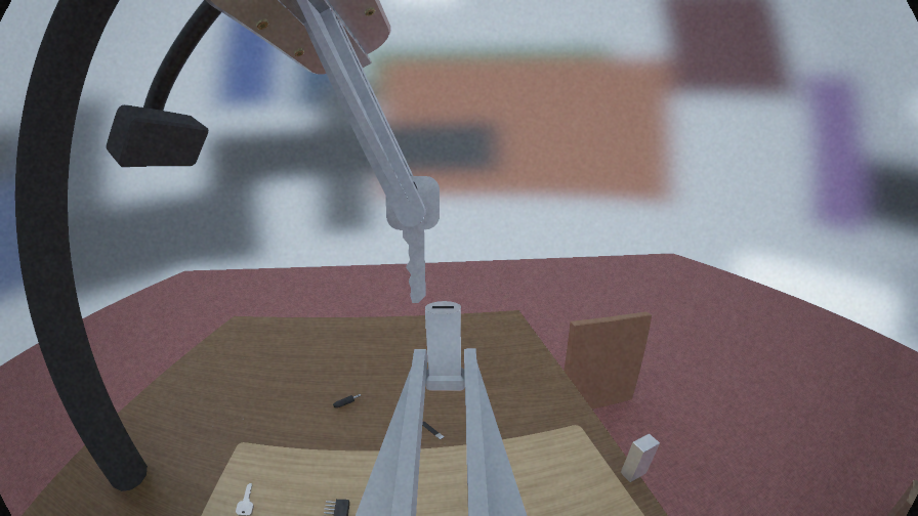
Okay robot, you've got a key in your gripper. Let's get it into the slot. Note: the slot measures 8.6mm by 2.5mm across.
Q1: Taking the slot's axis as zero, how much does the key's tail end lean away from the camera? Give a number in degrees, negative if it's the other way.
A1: 0
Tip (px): [415, 302]
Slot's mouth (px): [443, 307]
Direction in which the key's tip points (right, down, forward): [0.00, 0.98, 0.22]
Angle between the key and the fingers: 26°
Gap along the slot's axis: 2.6 mm
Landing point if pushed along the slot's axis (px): [415, 308]
